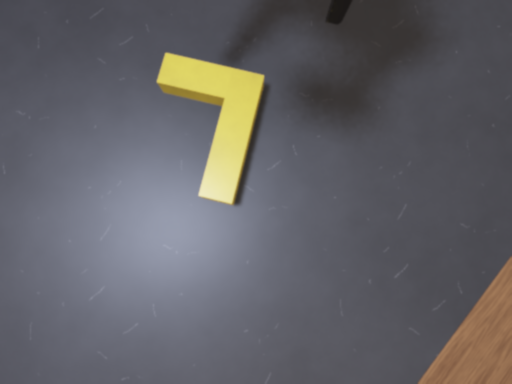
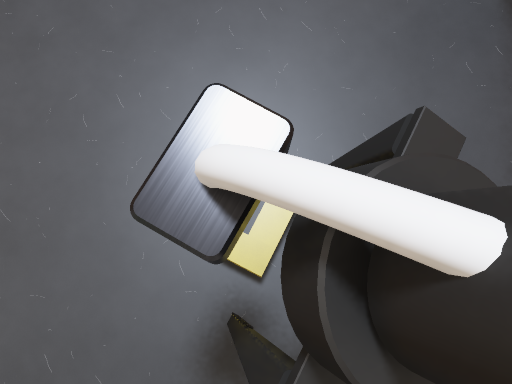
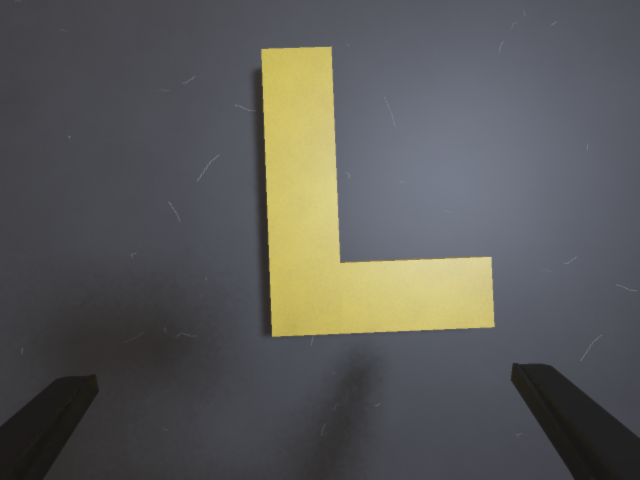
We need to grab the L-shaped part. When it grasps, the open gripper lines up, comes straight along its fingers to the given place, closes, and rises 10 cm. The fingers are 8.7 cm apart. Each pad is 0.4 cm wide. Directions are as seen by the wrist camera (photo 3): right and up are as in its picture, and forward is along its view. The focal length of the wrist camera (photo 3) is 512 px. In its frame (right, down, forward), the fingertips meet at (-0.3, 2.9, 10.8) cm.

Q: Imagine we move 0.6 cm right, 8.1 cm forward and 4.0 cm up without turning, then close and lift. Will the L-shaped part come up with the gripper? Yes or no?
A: Yes

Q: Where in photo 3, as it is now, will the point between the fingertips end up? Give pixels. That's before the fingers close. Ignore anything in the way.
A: (327, 209)

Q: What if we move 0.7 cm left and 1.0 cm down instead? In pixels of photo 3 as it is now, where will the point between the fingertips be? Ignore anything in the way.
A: (274, 425)

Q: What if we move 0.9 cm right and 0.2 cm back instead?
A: (351, 378)

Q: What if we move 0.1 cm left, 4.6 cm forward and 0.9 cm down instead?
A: (308, 365)

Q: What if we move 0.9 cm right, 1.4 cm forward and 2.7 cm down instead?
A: (343, 473)
